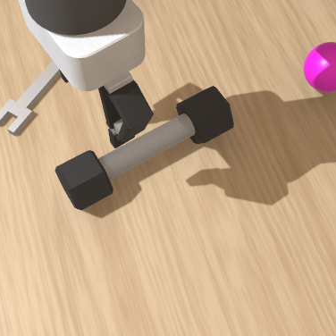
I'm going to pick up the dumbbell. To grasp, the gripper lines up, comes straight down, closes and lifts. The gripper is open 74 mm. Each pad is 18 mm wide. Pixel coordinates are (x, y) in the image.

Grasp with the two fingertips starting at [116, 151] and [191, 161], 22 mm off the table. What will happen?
A finger hits the dumbbell on the way in.
